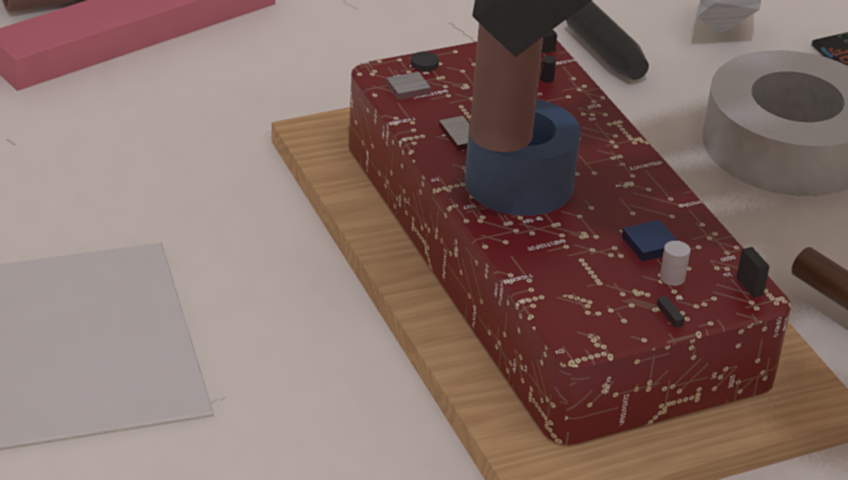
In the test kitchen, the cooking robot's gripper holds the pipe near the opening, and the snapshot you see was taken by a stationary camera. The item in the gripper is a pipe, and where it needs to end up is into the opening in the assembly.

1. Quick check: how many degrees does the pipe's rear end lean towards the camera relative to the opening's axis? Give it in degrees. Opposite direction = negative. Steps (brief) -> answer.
If it were straight, the pipe would be seen about 56° from end-on
It's seen about 56° from end-on
Its rear end leans 56 - 56 = 0°
=> 0
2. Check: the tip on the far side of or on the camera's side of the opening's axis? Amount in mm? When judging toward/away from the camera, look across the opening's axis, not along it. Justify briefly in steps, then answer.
Tip at (501, 133), opening at (524, 127)
Gap along the axis ≈ 7.8 mm
Pushed straight in, it lands at (498, 162)
Its miss has a component of 37.1 px towards the camera
Scale that way ≈ 2.49 px/mm
Offset = 37.1 / 2.49 = 14.9 mm
=> camera's side, 14.9 mm
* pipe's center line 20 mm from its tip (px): (508, 57)
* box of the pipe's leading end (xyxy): [469, 116, 532, 151]
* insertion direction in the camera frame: [-0.05, 0.79, 0.61]
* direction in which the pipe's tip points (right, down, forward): [-0.05, 0.79, 0.61]
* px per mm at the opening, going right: 4.3
